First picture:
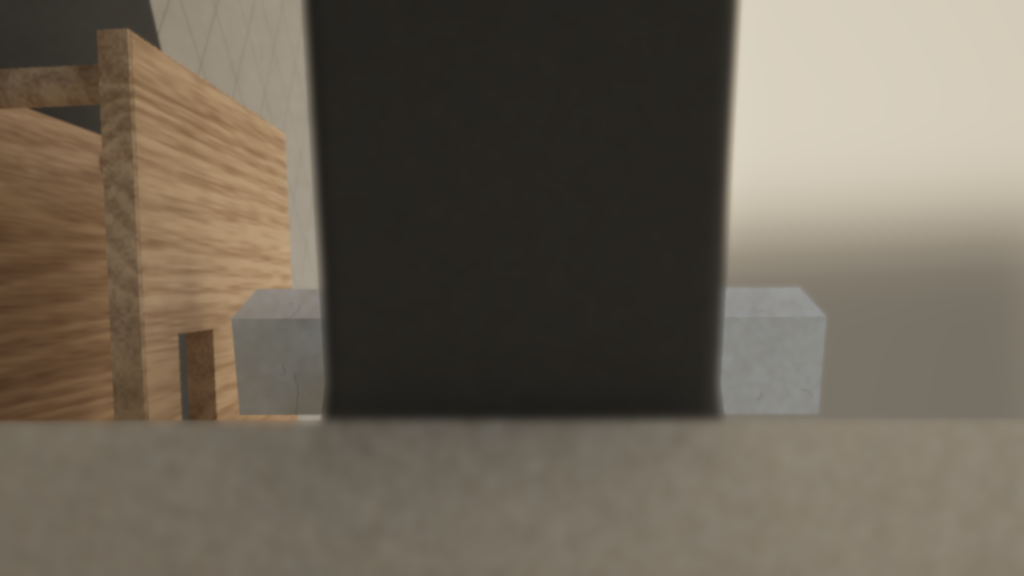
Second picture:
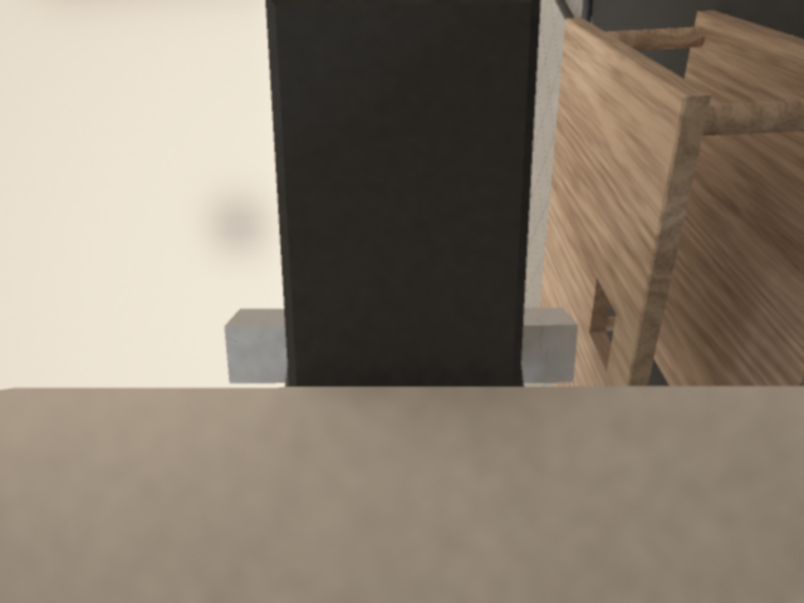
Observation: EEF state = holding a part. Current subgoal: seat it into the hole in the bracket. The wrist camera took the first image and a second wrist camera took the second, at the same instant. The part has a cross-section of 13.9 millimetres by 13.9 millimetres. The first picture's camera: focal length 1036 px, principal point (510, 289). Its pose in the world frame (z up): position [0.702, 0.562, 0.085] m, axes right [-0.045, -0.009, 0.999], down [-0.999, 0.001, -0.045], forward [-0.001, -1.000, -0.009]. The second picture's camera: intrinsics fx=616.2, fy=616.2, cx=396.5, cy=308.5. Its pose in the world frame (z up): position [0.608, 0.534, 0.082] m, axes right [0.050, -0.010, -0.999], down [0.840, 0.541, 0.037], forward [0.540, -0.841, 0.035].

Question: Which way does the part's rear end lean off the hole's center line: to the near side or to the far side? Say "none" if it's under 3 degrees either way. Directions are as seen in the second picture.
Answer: none
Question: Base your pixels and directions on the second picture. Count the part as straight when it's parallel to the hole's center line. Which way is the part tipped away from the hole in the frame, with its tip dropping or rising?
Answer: dropping
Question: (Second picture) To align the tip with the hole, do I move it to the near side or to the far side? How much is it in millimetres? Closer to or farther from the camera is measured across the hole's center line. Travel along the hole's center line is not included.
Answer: 2.4 mm to the near side
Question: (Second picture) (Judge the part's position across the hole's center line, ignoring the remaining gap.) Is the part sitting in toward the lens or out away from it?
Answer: out
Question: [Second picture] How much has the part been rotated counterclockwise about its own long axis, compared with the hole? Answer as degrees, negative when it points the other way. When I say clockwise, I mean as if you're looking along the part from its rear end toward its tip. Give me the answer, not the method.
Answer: +16
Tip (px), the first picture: (248, 350)
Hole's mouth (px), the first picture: (198, 387)
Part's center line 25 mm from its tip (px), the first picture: (425, 349)
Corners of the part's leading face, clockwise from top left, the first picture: (256, 289), (263, 378), (239, 415), (231, 318)
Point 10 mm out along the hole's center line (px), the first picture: (269, 383)
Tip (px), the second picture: (567, 343)
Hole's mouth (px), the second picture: (601, 324)
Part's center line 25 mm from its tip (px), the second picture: (461, 344)
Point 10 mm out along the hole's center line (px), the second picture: (558, 325)
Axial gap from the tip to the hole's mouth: 7.4 mm
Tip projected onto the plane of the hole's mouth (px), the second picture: (599, 342)
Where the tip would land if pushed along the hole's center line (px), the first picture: (196, 352)
